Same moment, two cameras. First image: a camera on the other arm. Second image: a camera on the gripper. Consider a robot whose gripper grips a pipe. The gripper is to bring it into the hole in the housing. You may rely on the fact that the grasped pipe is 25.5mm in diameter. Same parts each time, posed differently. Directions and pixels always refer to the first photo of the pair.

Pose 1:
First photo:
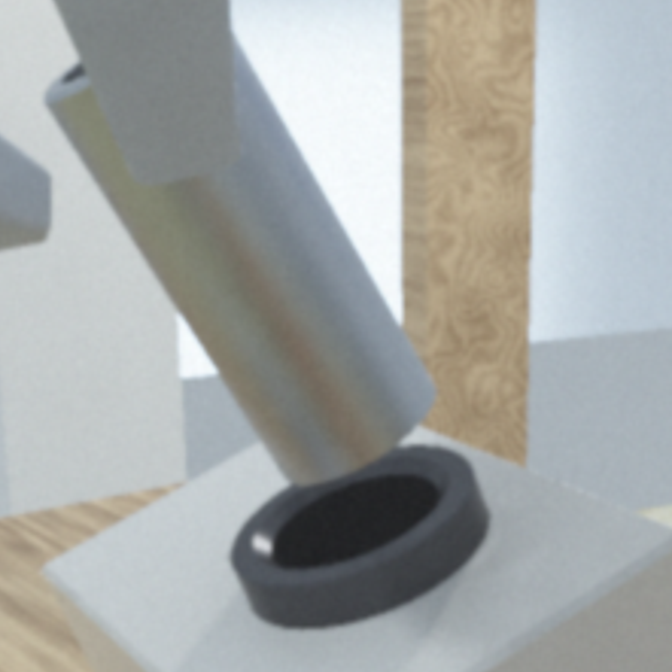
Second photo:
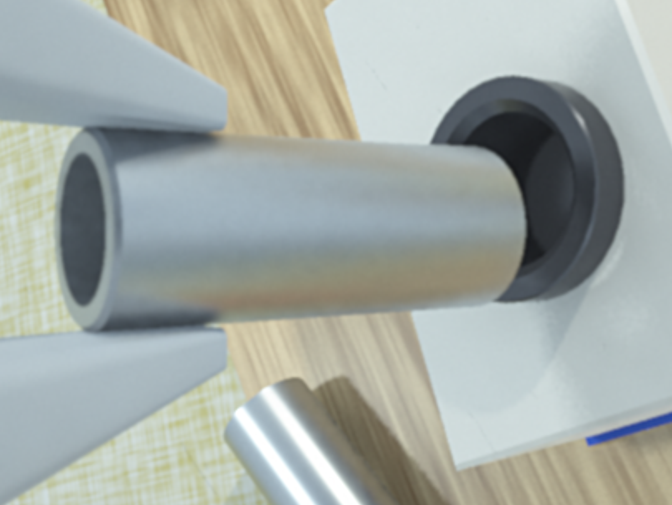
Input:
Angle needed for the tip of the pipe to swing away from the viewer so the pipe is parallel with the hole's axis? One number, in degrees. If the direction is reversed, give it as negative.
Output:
0
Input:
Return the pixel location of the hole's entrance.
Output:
[349, 510]
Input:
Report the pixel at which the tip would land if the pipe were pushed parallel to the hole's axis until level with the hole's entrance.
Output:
[391, 515]
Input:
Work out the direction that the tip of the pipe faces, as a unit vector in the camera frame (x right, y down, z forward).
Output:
[0.49, 0.75, 0.44]

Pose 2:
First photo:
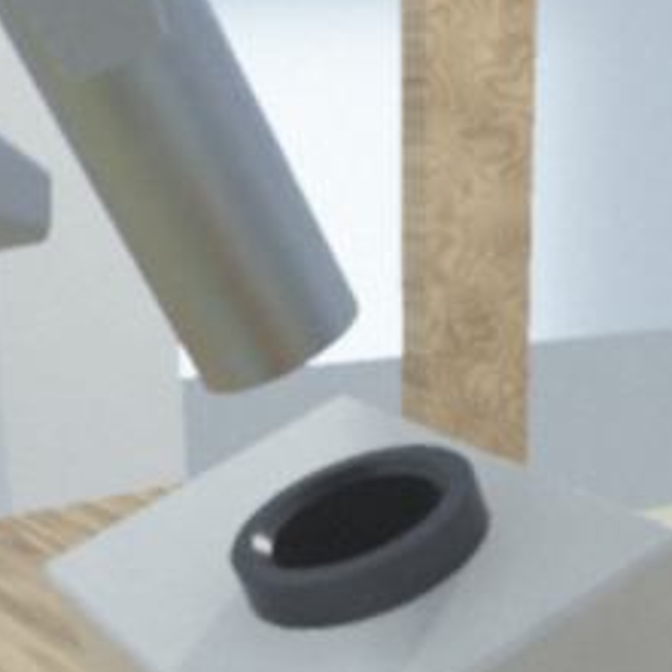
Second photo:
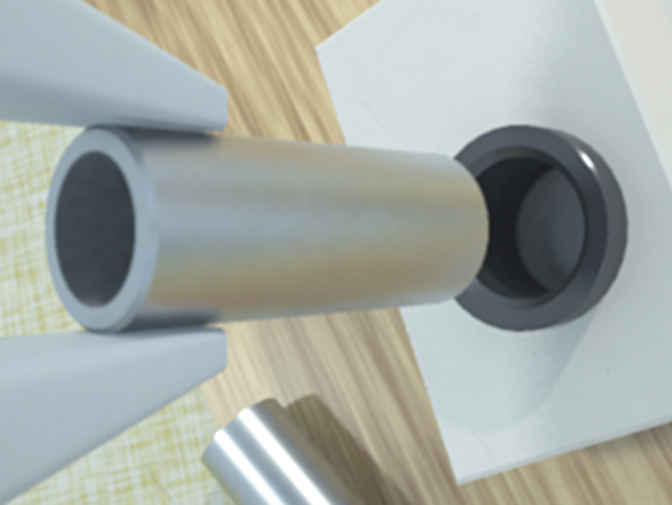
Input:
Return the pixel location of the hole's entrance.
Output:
[349, 510]
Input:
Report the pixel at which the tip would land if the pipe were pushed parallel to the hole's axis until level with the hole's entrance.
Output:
[349, 511]
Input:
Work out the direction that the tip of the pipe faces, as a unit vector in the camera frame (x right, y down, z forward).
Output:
[0.44, 0.78, 0.44]

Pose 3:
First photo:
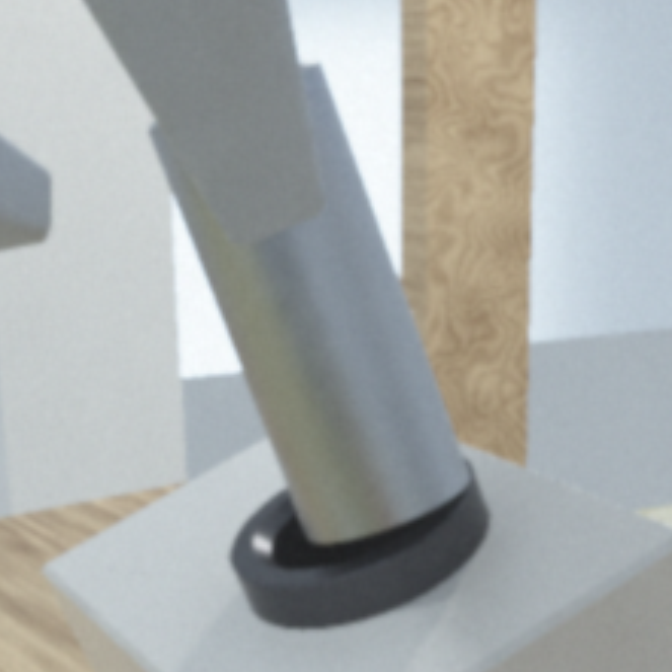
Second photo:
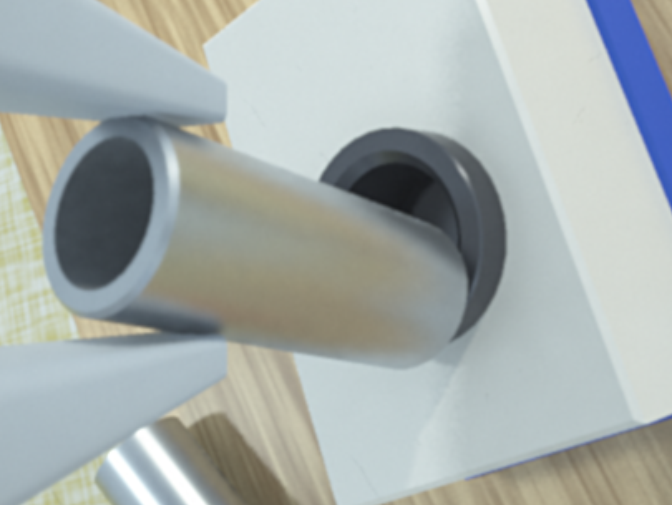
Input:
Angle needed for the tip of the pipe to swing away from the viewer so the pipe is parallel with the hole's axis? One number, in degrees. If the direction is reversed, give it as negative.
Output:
12
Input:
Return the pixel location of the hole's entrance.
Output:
[349, 510]
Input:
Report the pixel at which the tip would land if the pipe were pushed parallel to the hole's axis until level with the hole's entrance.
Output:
[394, 521]
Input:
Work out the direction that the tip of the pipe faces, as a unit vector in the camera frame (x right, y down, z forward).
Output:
[0.36, 0.90, 0.26]
